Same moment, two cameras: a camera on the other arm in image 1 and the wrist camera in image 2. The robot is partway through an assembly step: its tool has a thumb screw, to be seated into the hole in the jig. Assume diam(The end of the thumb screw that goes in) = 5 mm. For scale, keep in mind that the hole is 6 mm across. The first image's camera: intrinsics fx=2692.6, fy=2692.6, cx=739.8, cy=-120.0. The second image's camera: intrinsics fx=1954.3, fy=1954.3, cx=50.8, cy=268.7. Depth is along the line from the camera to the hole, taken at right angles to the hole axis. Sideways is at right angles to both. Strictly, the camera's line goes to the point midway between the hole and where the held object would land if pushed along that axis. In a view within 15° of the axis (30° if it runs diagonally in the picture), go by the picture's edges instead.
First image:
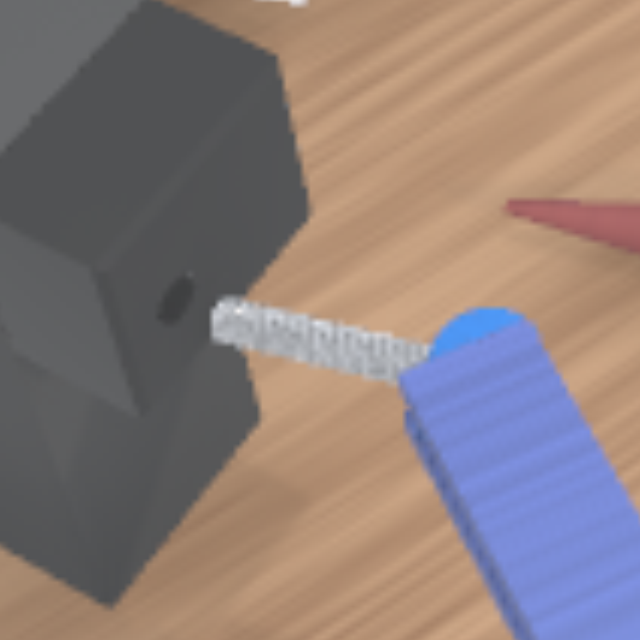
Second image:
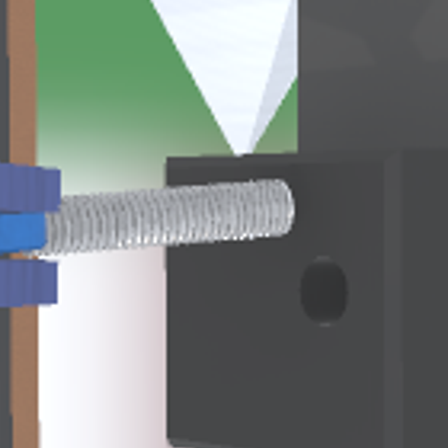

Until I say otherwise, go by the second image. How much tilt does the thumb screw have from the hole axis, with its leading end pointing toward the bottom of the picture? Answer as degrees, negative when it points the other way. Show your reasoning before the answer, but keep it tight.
Leading end at x=280, y=207
20 mm back along its center line: x=73, y=224
If it were straight, that would be at x=98, y=209
The difference has a component of 13.5 px toward the bottom of the picture
At about 12.09 px/mm, that's 13.5 / 12.09 = 1.1 mm
Its tail end leans asin(1.1 / 20) = 3° that way, so its leading end points toward the top of the picture
=> -3

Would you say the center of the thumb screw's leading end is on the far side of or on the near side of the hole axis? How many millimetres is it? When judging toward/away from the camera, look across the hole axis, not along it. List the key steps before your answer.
The second image: leading end at x=280, y=207, hole at x=323, y=291
The first image: leading end at x=220, y=318, hole at x=176, y=301
Let g be the gap along the axis, d the offset away from the second image's camera, and s the offset downward in the second image
s ≈ -7.5 mm
In the second image it looks 3.4 mm out along the axis: 0.73 g + 0.68 d + 0.02 s = 3.4
In the first image it looks -0.5 mm across the axis (down is positive): -0.92 d - 0.38 s = -0.5
Solving: g = 1.5 mm, d = 3.6 mm
=> 3.6 mm to the far side

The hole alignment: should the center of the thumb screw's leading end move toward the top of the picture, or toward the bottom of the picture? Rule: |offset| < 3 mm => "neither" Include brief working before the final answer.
Leading end at x=280, y=207, hole at x=323, y=291
Gap along the axis ≈ 1.4 mm
Pushed straight in, it lands at x=292, y=207
Its miss has a component of 85.4 px toward the top of the picture
Scale that way ≈ 11.45 px/mm
Offset = 85.4 / 11.45 = 7.5 mm
=> down

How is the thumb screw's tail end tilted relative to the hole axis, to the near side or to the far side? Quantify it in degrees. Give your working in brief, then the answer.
If it were straight, the thumb screw would be seen about 48° from end-on
It's seen about 60° from end-on
Its tail end leans 60 - 48 = 12° to the far side, so its leading end points to the near side
=> 12 degrees to the far side
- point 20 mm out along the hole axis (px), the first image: x=331, y=381
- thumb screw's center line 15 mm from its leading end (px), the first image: x=347, y=348
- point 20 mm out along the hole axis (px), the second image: x=141, y=299
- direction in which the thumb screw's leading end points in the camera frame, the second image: [0.92, -0.08, 0.39]
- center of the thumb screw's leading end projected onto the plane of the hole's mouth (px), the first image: x=210, y=312

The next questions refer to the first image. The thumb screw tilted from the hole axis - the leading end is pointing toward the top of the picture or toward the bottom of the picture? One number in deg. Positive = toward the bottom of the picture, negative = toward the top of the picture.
12

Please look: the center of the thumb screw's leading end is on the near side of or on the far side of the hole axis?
far side
